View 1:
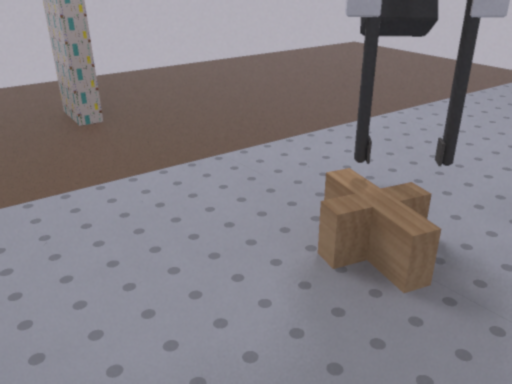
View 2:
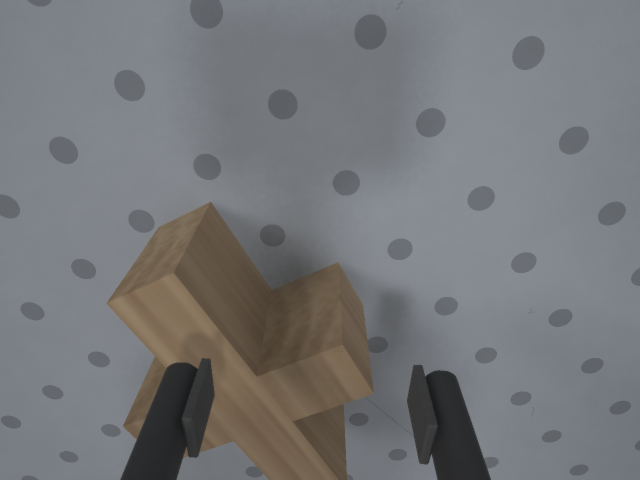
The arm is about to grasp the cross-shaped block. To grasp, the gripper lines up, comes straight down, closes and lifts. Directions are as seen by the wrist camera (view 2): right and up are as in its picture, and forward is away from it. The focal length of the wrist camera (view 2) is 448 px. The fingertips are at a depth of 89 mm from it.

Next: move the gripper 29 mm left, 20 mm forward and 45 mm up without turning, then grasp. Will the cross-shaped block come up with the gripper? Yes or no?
No
